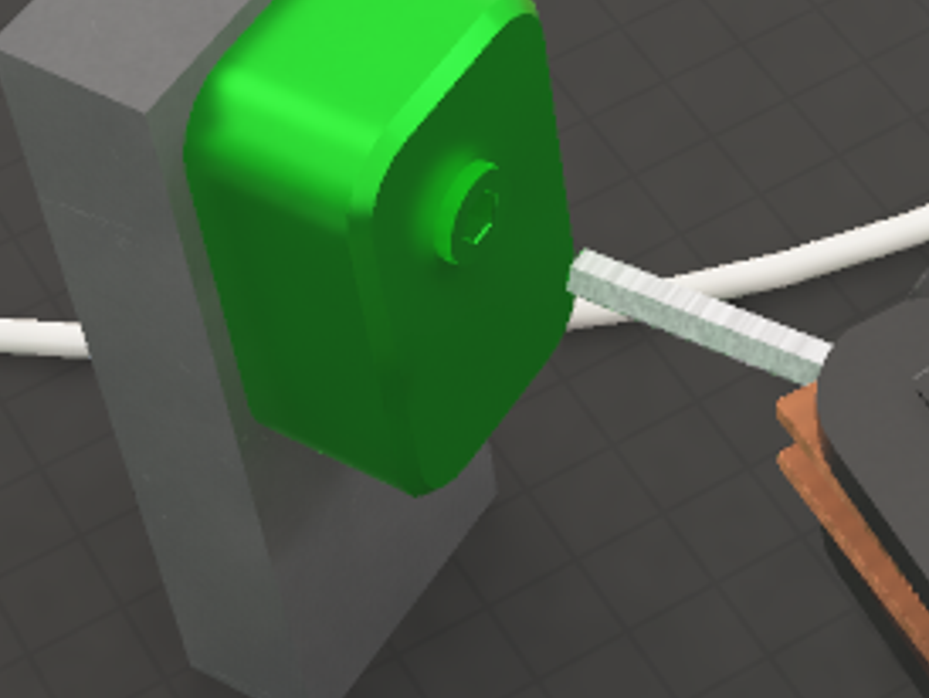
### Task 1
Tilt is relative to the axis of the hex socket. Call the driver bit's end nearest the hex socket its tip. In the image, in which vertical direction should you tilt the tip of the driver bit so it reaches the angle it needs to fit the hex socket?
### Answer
Up
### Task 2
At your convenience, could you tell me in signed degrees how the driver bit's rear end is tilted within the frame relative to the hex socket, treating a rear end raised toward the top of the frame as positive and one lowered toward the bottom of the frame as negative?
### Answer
+1.8°
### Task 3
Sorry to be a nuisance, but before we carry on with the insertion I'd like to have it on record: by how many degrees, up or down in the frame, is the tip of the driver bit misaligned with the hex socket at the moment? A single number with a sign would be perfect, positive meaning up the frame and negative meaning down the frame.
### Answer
-1.8°
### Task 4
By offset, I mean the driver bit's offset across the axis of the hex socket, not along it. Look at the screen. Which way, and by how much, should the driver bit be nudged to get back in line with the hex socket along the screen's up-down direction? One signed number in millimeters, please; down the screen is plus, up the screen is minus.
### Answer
-1.0 mm
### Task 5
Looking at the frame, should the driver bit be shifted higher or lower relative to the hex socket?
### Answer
Higher
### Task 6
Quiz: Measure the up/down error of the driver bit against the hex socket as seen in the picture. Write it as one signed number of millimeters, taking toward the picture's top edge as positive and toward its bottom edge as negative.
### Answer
-1.0 mm
